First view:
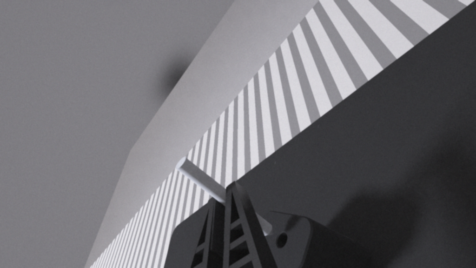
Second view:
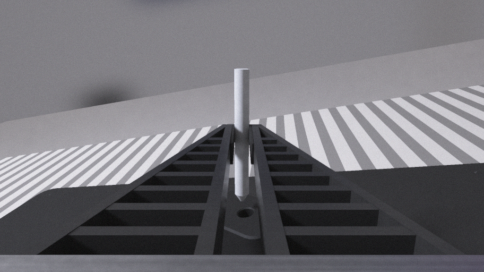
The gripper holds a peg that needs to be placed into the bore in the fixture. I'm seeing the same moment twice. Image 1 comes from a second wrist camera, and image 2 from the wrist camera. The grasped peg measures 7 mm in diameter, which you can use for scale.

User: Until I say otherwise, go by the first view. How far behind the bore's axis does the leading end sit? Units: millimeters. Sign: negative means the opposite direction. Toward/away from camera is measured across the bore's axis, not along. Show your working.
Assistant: The first view: leading end at [272, 233], bore at [281, 239]
The second view: leading end at [241, 200], bore at [245, 212]
Let g be the gap along the axis, d the offset away from the first view's camera, and s the offset downward in the first view
s ≈ -0.9 mm
In the first view it looks 5.9 mm out along the axis: 0.8 g + 0.59 d = 5.9
In the second view it looks -0.6 mm across the axis (right is positive): -0.59 d - 0.8 s = -0.6
Solving: g = 5.7 mm, d = 2.2 mm
So: 2.2

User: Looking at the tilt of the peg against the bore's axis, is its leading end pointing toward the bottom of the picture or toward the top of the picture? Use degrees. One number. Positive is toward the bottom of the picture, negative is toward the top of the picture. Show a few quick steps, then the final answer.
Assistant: Leading end at [272, 233]
50 mm back along its center line: [205, 182]
If it were straight, that would be at [193, 198]
The difference has a component of 19.6 px toward the top of the picture
At about 2.1 px/mm, that's 19.6 / 2.1 = 9.3 mm
Its rear end leans asin(9.3 / 50) = 11° that way, so its leading end points toward the bottom of the picture
So: 11

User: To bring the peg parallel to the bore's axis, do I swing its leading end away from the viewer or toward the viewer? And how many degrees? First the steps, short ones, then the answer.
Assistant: Leading end at [272, 233]
50 mm back along its center line: [205, 182]
If it were straight, that would be at [193, 198]
The difference has a component of 2.5 px toward the viewer
At about 0.71 px/mm, that's 2.5 / 0.71 = 3.5 mm
Its rear end leans asin(3.5 / 50) = 4° that way, so its leading end points away from the viewer
So: 4° toward

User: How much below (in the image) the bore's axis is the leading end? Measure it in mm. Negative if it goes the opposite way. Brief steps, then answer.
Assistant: Leading end at [272, 233], bore at [281, 239]
Gap along the axis ≈ 5.6 mm
Pushed straight in, it lands at [279, 237]
Its miss has a component of 1.7 px toward the top of the picture
Scale that way ≈ 1.88 px/mm
Offset = 1.7 / 1.88 = 0.9 mm
So: -0.9

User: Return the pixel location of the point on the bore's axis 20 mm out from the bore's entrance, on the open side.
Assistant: [252, 226]

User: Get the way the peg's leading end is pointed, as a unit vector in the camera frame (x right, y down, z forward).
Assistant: [0.69, 0.62, 0.38]

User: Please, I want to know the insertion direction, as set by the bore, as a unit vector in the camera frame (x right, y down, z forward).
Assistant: [0.81, 0.46, 0.37]

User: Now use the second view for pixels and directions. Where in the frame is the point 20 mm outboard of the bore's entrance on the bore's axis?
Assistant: [238, 177]

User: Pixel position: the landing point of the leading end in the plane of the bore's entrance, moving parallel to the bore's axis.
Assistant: [243, 210]
